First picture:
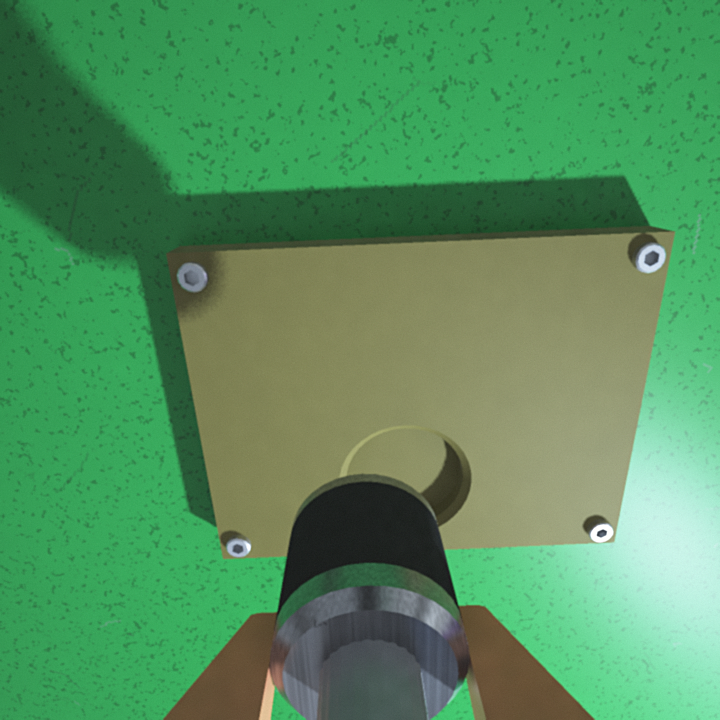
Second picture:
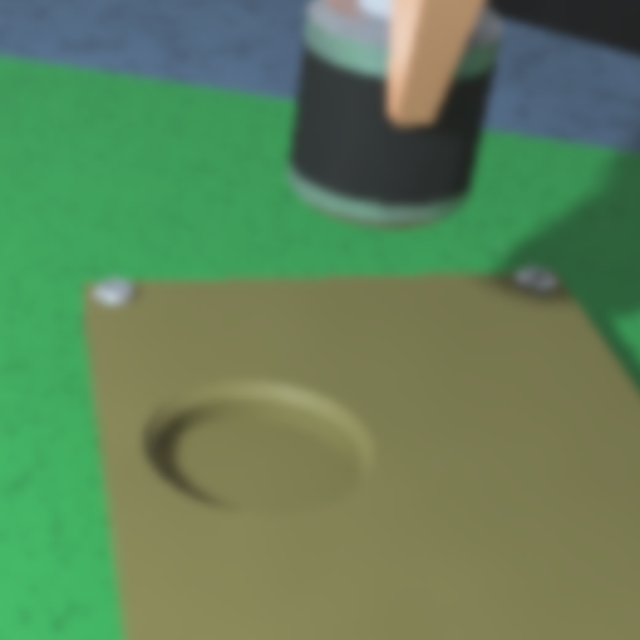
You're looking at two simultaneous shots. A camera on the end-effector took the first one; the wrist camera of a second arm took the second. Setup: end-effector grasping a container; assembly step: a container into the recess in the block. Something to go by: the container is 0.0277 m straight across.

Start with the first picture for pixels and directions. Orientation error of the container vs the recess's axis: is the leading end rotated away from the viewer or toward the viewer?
Away
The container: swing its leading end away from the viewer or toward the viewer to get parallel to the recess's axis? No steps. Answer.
Toward
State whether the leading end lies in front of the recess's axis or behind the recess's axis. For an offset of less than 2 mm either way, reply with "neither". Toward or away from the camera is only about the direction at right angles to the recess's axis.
In front
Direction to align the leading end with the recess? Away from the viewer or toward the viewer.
Away
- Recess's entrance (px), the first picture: (405, 483)
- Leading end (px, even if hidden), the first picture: (364, 530)
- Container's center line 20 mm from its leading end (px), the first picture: (368, 615)
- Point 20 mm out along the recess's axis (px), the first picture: (413, 534)
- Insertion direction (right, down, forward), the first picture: [-0.02, -0.38, 0.93]
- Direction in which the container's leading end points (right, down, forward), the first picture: [-0.02, -0.33, 0.94]
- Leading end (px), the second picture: (375, 193)
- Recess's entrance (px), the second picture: (257, 443)
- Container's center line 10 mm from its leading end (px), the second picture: (385, 133)
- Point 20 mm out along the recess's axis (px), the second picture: (265, 336)
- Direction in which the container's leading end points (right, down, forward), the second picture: [-0.03, 0.87, 0.50]
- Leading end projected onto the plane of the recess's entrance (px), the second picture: (352, 400)
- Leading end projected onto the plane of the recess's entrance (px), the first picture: (361, 429)
